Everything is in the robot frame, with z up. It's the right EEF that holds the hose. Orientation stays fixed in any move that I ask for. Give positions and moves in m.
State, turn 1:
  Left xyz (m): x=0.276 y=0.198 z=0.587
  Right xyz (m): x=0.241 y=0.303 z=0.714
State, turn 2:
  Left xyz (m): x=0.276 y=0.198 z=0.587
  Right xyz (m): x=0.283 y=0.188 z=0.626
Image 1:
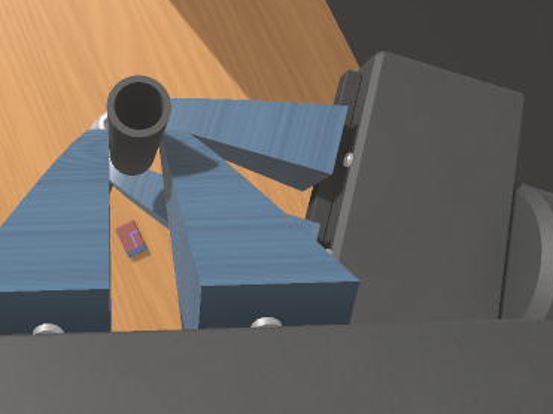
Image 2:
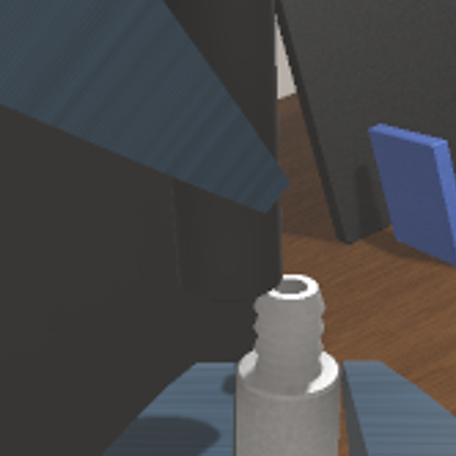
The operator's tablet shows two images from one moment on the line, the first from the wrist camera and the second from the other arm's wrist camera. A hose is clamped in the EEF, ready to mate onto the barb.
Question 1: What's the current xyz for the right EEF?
x=0.283 y=0.188 z=0.626

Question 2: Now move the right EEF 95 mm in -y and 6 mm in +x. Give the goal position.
x=0.289 y=0.093 z=0.626
